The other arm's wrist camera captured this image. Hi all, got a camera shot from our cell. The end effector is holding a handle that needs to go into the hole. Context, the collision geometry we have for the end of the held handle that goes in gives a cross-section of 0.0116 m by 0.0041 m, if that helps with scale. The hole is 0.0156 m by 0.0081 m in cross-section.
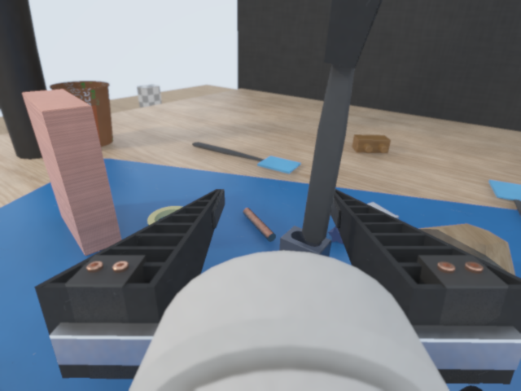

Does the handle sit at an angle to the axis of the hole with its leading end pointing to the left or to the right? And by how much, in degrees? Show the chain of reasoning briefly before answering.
Leading end at [312, 241]
50 mm back along its center line: [330, 136]
If it were straight, that would be at [325, 139]
The difference has a component of 4.7 px to the right
At about 2.53 px/mm, that's 4.7 / 2.53 = 1.9 mm
Its top leans asin(1.9 / 50) = 2° that way, so its leading end points to the left
Answer: 2 degrees left
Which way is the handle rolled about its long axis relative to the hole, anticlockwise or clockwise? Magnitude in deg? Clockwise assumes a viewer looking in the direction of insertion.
12 degrees anticlockwise
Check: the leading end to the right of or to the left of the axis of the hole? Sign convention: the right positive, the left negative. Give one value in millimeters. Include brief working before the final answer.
Leading end at [312, 241], hole at [306, 238]
Gap along the axis ≈ 0.3 mm
Pushed straight in, it lands at [312, 241]
Its miss has a component of 6.8 px to the right
Scale that way ≈ 2.13 px/mm
Offset = 6.8 / 2.13 = 3.2 mm
Answer: 3.2
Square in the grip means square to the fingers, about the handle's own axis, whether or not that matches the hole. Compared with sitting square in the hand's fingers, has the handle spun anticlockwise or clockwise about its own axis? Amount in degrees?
6 degrees clockwise
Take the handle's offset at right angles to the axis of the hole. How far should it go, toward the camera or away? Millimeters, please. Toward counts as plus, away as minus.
-2.0 mm
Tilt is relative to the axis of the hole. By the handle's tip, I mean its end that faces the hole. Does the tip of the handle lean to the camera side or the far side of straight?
It leans to the camera side, by 5°.
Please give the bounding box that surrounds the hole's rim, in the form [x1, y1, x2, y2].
[290, 230, 321, 246]
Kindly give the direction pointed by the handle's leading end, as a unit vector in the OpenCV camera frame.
[-0.08, 0.91, 0.40]
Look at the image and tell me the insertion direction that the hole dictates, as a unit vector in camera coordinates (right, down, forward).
[-0.03, 0.88, 0.47]
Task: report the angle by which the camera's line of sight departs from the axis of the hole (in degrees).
55
